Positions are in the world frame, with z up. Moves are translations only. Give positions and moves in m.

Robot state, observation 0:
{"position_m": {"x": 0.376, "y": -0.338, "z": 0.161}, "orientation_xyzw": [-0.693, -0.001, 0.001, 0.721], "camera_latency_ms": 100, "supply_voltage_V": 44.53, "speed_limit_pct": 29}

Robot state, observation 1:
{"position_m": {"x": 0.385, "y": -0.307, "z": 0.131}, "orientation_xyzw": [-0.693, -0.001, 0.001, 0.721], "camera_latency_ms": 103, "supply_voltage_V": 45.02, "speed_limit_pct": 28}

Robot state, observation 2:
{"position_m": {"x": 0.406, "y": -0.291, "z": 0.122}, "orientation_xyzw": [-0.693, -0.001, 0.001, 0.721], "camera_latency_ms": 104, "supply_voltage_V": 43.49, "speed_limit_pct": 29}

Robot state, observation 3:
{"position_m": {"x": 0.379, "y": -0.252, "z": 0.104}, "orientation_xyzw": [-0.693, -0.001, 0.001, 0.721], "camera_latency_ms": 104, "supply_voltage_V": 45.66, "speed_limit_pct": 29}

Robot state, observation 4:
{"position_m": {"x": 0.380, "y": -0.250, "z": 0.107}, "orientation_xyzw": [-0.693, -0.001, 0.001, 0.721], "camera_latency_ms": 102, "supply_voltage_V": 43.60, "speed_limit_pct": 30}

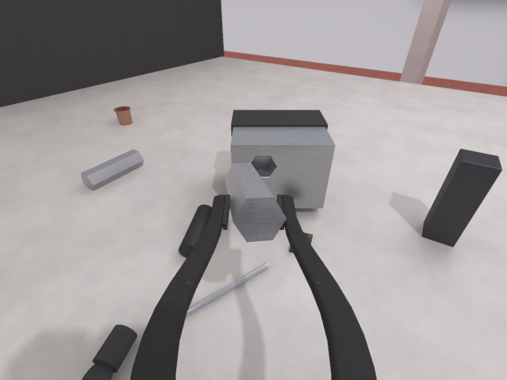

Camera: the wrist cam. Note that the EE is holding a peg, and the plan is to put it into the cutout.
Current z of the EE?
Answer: 0.107

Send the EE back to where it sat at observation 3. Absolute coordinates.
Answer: {"x": 0.379, "y": -0.252, "z": 0.104}

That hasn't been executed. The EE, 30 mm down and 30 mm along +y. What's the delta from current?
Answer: {"x": 0.000, "y": 0.030, "z": -0.030}
